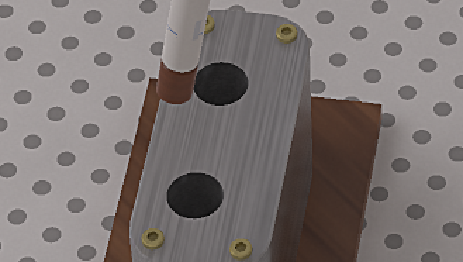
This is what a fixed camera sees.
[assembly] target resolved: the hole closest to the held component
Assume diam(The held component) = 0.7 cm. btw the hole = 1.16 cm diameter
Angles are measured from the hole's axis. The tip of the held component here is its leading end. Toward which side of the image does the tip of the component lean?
Left
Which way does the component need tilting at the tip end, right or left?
Right
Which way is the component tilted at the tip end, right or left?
Left
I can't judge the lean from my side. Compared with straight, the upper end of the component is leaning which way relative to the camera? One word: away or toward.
away
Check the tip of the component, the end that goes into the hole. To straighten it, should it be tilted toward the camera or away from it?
Away from it
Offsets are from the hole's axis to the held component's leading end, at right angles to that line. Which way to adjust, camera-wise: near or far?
Far.
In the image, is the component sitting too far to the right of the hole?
No
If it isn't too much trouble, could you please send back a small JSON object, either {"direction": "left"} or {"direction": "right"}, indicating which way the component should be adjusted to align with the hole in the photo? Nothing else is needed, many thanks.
{"direction": "right"}
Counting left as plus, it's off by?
2.5 mm
